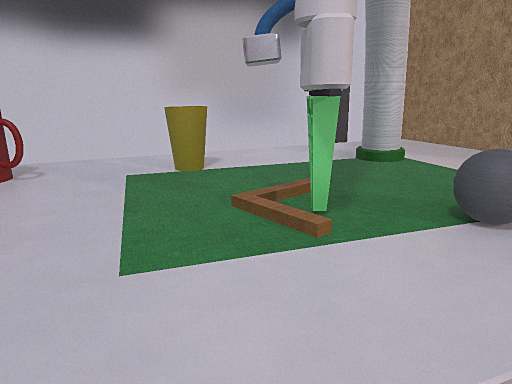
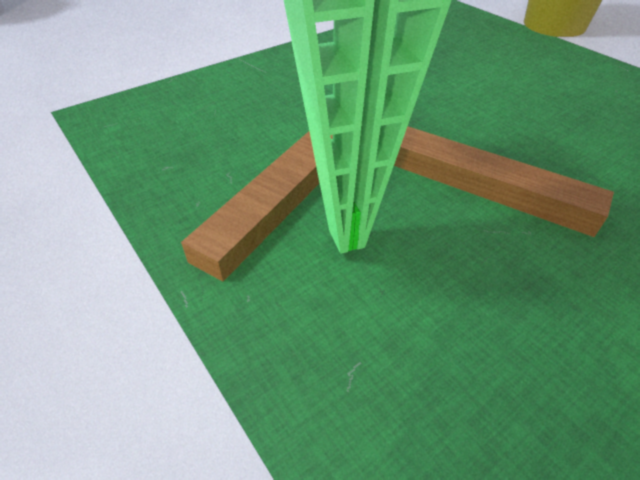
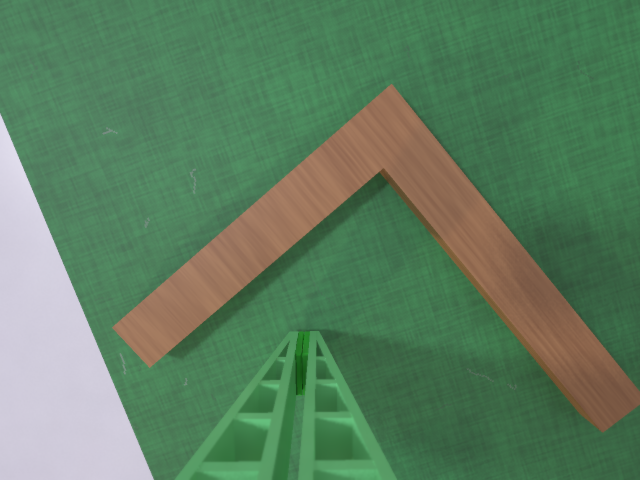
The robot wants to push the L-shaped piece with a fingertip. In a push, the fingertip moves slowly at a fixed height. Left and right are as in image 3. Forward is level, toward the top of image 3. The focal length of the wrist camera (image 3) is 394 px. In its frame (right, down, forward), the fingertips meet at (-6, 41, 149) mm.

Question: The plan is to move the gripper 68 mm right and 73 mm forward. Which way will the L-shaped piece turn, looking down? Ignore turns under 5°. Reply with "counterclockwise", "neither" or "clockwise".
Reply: neither
